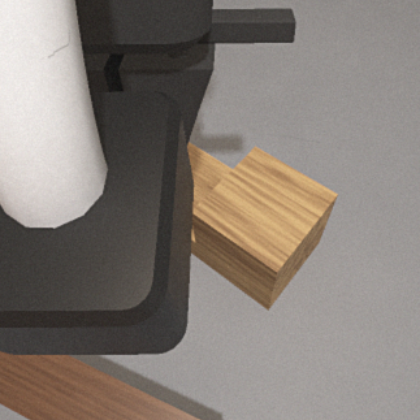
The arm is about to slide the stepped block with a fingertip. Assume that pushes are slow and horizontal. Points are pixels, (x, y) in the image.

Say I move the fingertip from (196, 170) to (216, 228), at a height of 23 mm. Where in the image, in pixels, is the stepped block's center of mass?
(234, 215)

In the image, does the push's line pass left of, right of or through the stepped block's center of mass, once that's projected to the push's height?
Left of it

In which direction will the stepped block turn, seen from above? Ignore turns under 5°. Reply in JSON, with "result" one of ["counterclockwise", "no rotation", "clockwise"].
{"result": "counterclockwise"}
